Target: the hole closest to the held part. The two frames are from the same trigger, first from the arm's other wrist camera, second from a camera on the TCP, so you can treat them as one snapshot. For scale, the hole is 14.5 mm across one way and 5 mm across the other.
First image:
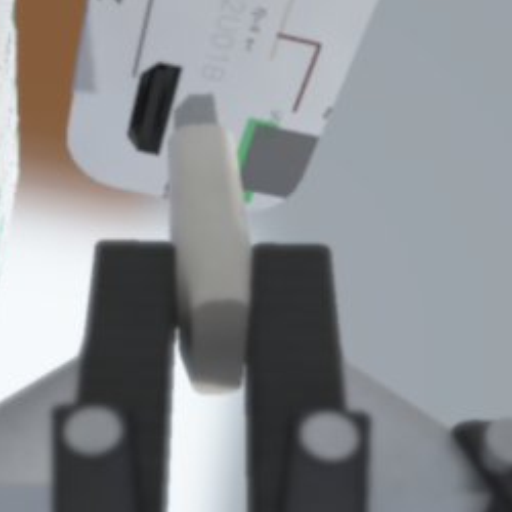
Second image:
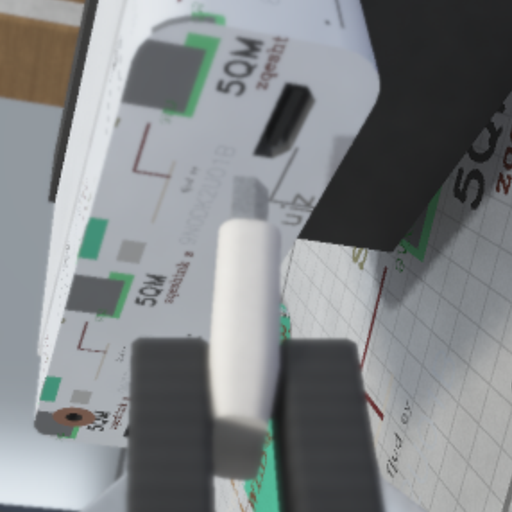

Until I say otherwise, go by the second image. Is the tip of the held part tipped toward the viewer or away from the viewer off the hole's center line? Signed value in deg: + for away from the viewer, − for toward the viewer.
2.2
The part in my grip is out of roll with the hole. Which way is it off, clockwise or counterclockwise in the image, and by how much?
Counterclockwise, by 12.9°.
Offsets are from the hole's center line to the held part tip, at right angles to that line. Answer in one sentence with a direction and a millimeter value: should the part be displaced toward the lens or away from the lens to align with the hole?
It should be displaced 3.2 mm toward the lens.
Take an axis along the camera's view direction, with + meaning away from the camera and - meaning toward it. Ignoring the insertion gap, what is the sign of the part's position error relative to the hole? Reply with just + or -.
+
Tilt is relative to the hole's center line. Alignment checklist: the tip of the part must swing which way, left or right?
left
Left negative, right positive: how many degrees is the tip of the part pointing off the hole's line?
5.5°
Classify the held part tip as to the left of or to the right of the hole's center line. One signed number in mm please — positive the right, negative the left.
-6.2
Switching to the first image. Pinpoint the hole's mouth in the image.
(152, 109)
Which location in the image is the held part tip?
(192, 141)
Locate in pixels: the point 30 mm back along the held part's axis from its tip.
(216, 333)
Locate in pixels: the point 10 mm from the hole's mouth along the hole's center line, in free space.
(148, 157)
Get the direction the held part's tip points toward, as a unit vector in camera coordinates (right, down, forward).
[-0.08, -0.78, 0.62]
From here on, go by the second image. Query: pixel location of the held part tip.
(247, 211)
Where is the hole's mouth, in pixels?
(285, 123)
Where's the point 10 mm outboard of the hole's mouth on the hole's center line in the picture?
(292, 178)
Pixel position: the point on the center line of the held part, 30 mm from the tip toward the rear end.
(238, 429)
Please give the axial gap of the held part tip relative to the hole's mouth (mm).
12.1 mm
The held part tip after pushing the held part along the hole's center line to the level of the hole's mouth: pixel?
(242, 144)
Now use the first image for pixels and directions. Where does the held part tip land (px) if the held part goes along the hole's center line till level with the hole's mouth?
(194, 82)
